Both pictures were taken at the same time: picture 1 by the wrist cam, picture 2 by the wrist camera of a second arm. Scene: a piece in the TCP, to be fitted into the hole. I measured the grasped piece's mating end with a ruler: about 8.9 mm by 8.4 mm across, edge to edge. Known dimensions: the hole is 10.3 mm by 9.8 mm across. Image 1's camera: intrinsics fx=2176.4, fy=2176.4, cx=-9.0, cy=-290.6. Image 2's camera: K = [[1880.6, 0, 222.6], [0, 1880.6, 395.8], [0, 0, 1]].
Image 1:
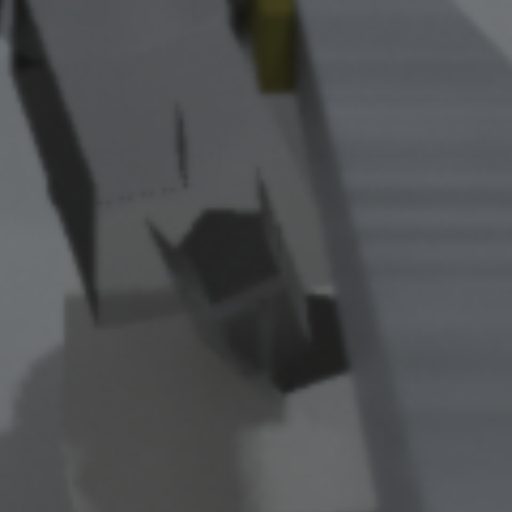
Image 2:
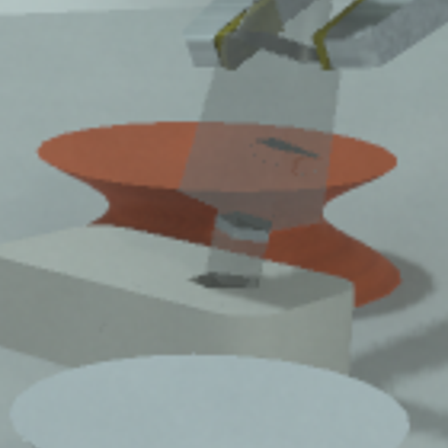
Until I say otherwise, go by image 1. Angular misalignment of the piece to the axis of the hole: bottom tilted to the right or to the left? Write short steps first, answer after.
Bottom at [260, 330]
30 mm back along its center line: [147, 63]
If it were straight, that would be at [222, 35]
The difference has a component of 78.1 px to the left
At about 14.85 px/mm, that's 78.1 / 14.85 = 5.3 mm
Its upper end leans asin(5.3 / 30) = 10° that way, so its bottom points to the right
Answer: right
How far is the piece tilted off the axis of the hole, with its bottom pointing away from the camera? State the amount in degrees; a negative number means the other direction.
+3
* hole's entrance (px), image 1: [300, 337]
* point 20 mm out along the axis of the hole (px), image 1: [279, 148]
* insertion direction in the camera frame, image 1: [0.15, 0.82, 0.55]
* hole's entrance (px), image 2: [220, 280]
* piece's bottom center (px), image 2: [234, 278]
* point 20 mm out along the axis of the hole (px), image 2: [224, 154]
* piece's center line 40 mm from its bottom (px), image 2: [287, 26]
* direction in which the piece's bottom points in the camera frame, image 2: [-0.19, 0.91, 0.38]
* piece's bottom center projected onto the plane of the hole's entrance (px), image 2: [234, 284]
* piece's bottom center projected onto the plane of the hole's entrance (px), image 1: [261, 338]
